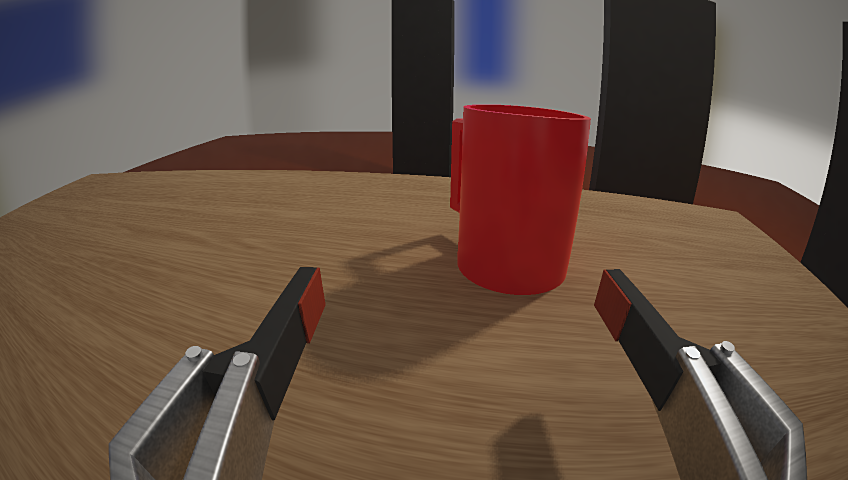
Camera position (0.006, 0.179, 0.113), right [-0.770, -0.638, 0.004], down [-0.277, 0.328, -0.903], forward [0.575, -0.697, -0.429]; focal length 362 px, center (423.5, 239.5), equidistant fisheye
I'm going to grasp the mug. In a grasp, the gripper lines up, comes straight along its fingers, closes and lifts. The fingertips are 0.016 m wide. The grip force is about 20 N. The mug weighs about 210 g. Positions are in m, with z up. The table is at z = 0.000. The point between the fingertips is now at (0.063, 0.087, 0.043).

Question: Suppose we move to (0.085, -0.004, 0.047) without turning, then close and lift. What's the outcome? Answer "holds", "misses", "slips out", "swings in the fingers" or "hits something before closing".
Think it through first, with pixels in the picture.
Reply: Open fingertips: (432, 200) and (601, 205)
Their height above the table: 0.047 m
Way in: clear.
The fingers overlap it by 0.025 m from their tips.
Width at the pads: 0.067 m
Once gripped, the pads press on it about 20° from head-on.
Weight: about 210 g
Center of mass: (512, 198)
The pads can hold that.
Answer: holds
